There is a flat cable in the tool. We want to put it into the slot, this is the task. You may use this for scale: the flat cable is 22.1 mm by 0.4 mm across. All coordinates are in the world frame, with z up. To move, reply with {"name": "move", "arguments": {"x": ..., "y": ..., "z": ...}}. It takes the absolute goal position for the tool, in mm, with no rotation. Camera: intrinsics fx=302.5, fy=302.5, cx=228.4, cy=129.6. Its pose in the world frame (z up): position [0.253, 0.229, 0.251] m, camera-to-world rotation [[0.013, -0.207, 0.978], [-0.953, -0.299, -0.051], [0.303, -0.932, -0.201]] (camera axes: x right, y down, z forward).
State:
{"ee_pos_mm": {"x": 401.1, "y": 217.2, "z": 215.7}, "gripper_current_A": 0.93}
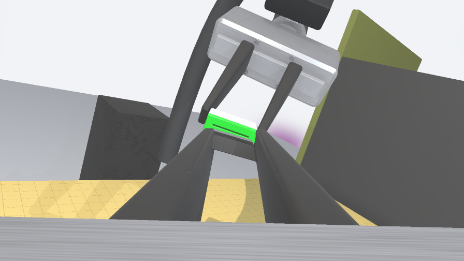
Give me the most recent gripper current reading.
0.93 A

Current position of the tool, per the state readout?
{"x": 401.1, "y": 217.2, "z": 215.7}

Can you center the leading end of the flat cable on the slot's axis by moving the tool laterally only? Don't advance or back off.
{"name": "move", "arguments": {"x": 401.2, "y": 218.0, "z": 213.7}}
